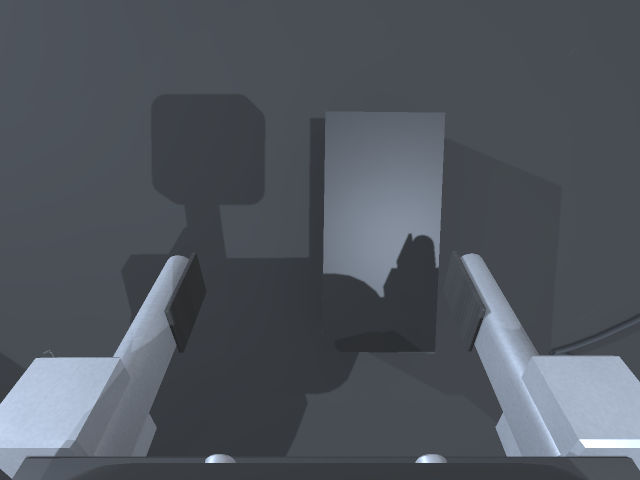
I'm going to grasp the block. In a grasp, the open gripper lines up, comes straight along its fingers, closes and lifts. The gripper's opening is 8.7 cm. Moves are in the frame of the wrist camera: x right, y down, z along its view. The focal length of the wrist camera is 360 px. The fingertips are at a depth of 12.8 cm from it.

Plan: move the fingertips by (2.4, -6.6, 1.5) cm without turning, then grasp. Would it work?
No

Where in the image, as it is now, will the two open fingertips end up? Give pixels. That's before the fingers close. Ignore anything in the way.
(274, 103) and (494, 100)

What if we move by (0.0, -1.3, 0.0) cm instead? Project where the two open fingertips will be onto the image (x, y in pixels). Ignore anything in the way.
(202, 237) and (447, 235)

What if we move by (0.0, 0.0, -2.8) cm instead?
(169, 280) and (482, 279)

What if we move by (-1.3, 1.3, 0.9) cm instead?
(176, 305) and (404, 304)

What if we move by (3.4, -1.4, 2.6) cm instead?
(301, 234) and (505, 233)

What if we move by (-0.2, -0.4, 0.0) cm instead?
(196, 260) and (441, 258)

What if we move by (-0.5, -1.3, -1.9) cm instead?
(164, 235) and (452, 232)
